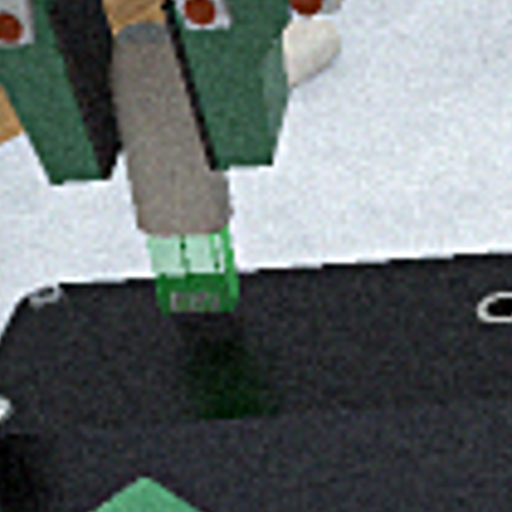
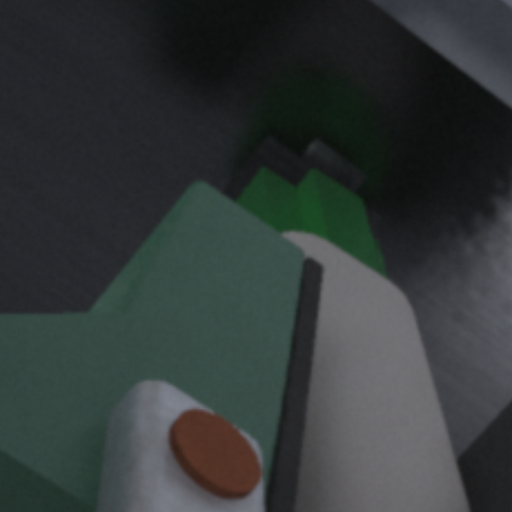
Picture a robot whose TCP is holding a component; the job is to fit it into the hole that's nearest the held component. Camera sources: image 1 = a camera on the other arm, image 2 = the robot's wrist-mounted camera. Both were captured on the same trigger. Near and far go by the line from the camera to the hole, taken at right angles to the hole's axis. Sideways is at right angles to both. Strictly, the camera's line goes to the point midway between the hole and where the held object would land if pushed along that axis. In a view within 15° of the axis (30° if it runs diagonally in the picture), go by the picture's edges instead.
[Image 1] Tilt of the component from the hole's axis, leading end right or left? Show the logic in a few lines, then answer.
Leading end at [200, 304]
30 mm back along its center line: [170, 134]
If it were straight, that would be at [154, 140]
The difference has a component of 17.6 px right
At about 6.67 px/mm, that's 17.6 / 6.67 = 2.6 mm
Its back end leans asin(2.6 / 30) = 5° that way, so its leading end points left
Answer: left

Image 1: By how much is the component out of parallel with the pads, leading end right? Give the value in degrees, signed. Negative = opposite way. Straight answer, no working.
-4

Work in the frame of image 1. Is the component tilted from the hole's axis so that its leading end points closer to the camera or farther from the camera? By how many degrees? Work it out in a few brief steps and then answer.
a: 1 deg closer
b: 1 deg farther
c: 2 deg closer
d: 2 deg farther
If it were straight, the component would be seen about 60° from end-on
It's seen about 62° from end-on
Its back end leans 62 - 60 = 2° farther from the camera, so its leading end points closer to the camera
Answer: c
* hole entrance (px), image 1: [208, 329]
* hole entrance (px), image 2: [299, 207]
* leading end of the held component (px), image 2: [296, 234]
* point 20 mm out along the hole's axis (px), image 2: [291, 320]
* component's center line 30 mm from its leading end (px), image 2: [326, 431]
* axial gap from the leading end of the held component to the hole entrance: 5.0 mm
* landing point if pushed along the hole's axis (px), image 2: [298, 208]
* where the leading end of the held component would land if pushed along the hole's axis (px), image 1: [208, 329]

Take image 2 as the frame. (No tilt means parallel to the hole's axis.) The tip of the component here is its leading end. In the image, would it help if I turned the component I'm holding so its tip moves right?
Yes

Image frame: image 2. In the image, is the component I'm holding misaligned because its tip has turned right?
No
